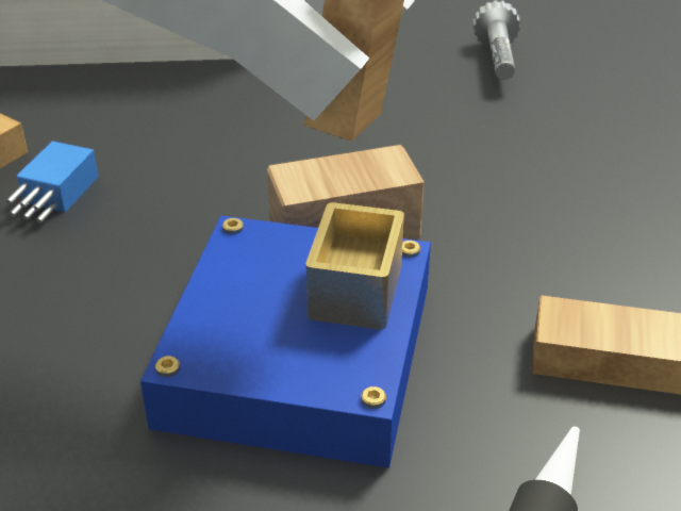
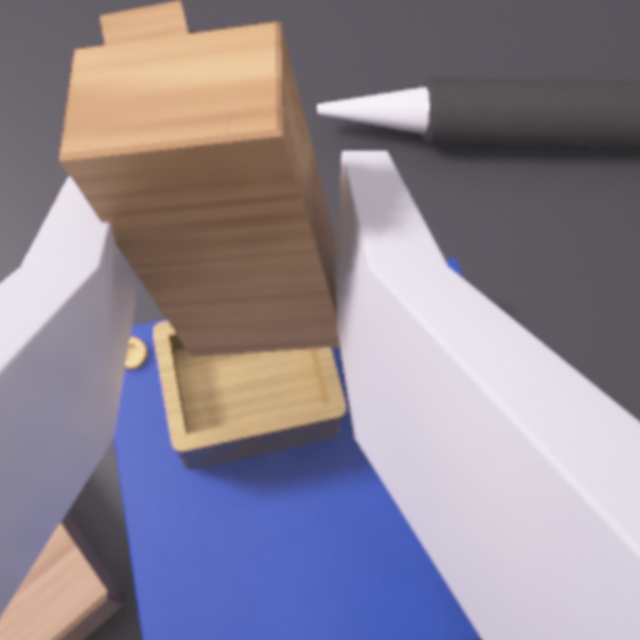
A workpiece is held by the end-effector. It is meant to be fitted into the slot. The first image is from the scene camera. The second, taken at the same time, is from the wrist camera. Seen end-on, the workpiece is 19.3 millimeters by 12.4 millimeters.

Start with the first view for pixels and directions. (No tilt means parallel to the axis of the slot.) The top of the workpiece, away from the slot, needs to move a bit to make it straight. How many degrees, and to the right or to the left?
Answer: 9° to the left
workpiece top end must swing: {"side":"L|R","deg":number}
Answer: {"side":"L","deg":9}
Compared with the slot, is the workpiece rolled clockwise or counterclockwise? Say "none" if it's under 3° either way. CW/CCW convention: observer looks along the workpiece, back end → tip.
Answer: Clockwise
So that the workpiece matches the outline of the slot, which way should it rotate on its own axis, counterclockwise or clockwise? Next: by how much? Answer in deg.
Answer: 12° counterclockwise
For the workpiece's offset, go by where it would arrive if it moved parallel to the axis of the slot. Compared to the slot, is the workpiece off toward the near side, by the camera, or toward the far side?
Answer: Toward the near side, 2 mm.
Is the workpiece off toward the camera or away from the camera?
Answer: toward the camera
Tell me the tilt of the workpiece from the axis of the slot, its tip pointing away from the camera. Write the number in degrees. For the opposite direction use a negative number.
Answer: -7
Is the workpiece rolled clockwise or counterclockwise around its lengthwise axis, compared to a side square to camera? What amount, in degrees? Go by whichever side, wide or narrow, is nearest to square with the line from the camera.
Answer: 18° clockwise
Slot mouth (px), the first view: [356, 238]
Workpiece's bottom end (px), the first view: [343, 120]
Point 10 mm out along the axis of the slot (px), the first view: [356, 207]
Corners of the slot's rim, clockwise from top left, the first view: [334, 208], [394, 215], [380, 270], [315, 261]
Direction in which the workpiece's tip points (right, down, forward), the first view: [-0.17, 0.83, 0.53]
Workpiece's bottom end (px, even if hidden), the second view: [267, 307]
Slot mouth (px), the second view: [247, 368]
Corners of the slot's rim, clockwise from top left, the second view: [167, 334], [305, 305], [329, 402], [185, 434]
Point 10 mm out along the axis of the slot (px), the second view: [245, 351]
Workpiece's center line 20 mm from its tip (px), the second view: [234, 231]
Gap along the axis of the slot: 38 mm
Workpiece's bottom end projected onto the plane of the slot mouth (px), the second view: [269, 382]
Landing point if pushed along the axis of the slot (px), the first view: [342, 243]
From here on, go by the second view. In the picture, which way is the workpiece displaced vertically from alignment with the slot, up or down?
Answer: Down
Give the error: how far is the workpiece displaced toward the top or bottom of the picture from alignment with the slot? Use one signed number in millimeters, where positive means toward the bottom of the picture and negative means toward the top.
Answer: +2 mm
